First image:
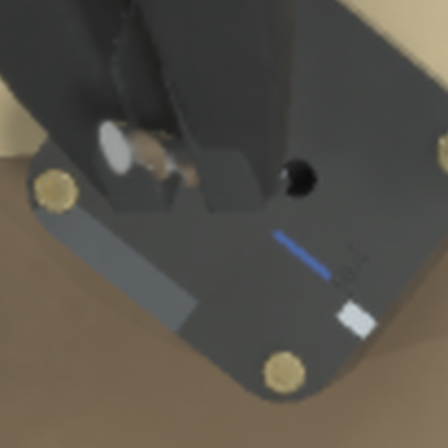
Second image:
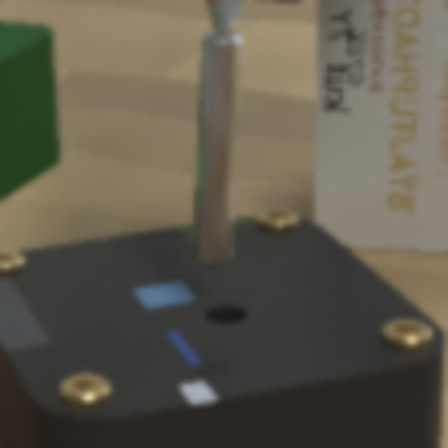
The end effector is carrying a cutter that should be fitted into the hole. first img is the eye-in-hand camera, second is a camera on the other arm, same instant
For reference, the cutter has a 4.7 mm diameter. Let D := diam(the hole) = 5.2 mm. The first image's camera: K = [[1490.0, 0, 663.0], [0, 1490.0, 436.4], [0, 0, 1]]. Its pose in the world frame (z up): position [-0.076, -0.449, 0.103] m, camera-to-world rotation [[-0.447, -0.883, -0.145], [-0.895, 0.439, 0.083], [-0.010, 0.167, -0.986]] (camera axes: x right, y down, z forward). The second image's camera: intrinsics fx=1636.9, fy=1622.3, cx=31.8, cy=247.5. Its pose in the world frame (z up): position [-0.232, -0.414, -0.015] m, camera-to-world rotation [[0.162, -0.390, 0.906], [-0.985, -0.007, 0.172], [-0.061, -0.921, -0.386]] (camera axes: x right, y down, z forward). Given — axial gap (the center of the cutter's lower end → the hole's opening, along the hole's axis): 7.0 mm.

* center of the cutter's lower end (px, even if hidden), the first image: (271, 182)
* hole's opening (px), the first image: (297, 178)
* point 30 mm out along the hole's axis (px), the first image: (231, 177)
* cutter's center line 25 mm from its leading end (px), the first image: (222, 171)
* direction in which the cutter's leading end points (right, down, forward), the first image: [-0.04, -0.12, 0.99]
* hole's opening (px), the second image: (225, 314)
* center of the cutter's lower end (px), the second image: (211, 261)
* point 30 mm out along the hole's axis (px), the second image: (221, 79)
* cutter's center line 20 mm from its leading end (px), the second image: (219, 102)
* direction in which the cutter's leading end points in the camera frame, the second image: [-0.01, 0.93, 0.38]
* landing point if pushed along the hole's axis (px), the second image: (212, 313)
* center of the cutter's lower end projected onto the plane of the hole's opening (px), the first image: (285, 182)

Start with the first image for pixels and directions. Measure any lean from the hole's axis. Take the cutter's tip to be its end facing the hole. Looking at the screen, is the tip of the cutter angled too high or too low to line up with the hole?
Too low

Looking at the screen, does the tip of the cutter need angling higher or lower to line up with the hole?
Higher

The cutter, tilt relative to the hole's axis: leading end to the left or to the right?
left

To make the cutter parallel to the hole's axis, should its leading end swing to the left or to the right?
right

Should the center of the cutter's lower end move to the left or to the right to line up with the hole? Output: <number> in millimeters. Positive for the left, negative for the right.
-2

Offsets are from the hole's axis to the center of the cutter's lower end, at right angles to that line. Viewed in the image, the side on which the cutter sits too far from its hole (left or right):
Left
